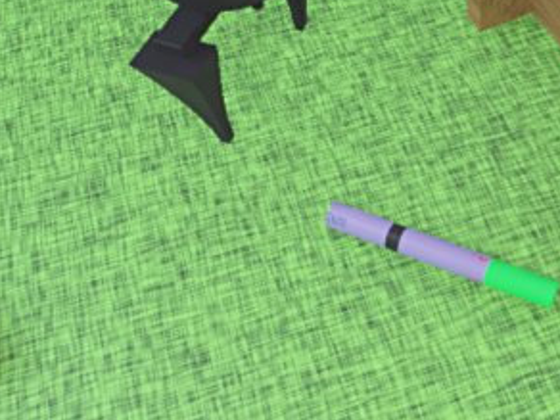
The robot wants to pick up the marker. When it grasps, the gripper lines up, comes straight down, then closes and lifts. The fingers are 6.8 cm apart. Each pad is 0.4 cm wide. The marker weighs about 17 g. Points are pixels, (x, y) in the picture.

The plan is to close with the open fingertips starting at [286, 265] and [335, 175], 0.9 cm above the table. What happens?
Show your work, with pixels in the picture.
Way in: clear.
Between the pads: nothing. They close 0.7 cm to the side of it.
Answer: The fingers miss it, and close on air.
